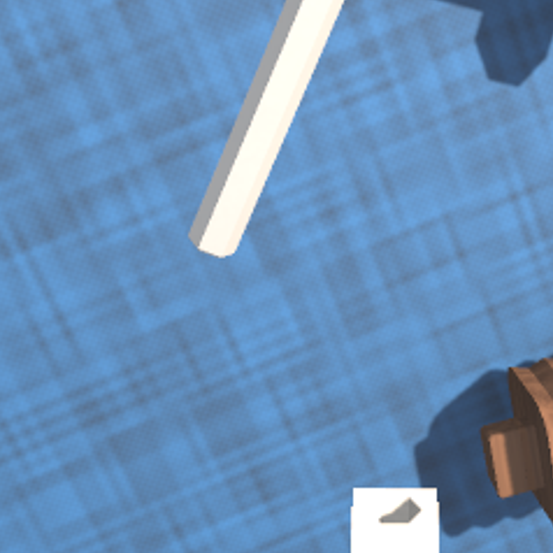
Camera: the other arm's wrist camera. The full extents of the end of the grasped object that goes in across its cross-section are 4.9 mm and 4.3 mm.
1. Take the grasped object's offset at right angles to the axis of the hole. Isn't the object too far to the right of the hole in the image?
No
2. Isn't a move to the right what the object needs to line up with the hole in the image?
Yes
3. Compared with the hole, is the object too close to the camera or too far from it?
Too far
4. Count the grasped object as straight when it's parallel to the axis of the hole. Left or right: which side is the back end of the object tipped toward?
Right
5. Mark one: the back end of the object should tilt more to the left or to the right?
left
